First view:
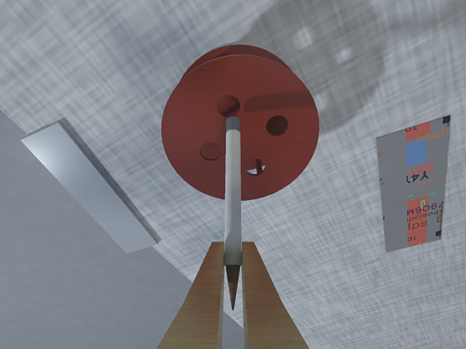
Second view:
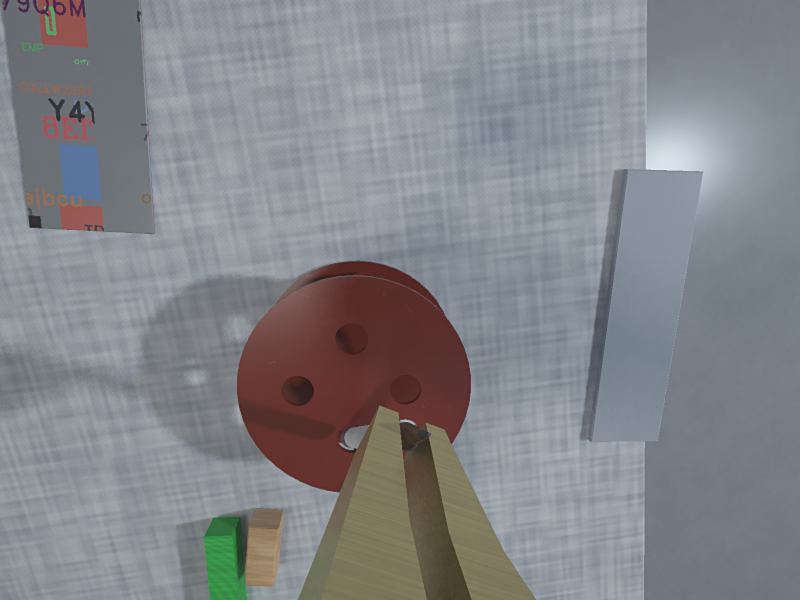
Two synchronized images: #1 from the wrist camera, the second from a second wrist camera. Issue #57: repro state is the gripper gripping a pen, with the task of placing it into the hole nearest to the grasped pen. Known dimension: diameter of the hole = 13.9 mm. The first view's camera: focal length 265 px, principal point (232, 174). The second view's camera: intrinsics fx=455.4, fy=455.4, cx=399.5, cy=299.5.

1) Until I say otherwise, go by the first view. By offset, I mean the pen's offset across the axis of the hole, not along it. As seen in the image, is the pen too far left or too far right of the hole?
Too far right

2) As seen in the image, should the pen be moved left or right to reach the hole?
Left

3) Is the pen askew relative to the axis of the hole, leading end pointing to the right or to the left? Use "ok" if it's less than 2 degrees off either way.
ok

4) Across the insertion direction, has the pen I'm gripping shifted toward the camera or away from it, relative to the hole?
It has shifted away from the camera.

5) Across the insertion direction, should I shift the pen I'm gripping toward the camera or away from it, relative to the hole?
I should shift it toward the camera.

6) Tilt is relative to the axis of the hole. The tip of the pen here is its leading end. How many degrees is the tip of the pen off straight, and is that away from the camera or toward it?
32°, toward the camera

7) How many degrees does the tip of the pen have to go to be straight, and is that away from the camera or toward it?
32°, away from the camera
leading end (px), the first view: (233, 119)
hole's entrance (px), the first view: (228, 106)
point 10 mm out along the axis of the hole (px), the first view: (228, 112)
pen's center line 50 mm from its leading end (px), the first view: (233, 200)
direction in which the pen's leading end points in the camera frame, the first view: [0.00, -0.91, 0.42]
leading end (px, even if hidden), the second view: (350, 437)
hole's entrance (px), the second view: (352, 438)
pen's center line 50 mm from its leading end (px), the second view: (377, 436)
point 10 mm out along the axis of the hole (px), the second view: (351, 451)
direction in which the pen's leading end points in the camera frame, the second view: [-0.28, 0.29, 0.92]
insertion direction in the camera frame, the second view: [-0.06, -0.23, 0.97]
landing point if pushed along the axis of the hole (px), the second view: (350, 428)
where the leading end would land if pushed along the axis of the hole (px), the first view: (233, 114)
